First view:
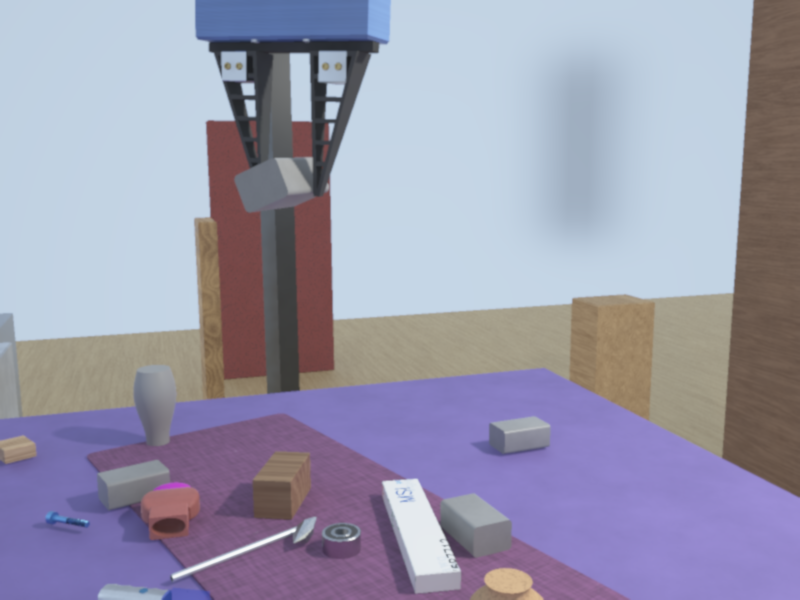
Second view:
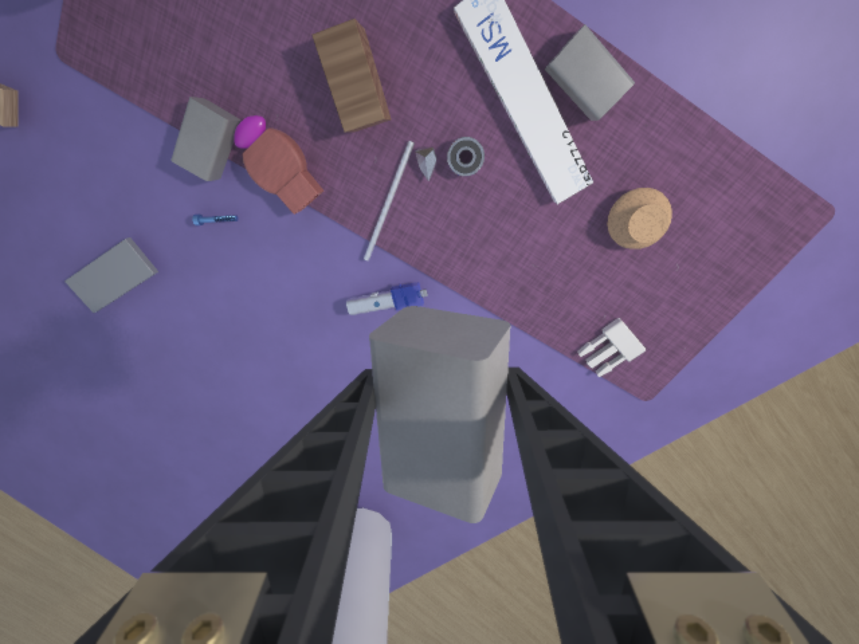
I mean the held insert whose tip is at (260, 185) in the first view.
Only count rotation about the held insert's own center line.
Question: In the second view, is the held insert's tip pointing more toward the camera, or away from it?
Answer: away

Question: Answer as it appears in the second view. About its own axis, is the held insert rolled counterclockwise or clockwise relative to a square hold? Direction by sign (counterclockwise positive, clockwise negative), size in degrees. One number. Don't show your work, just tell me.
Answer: -24
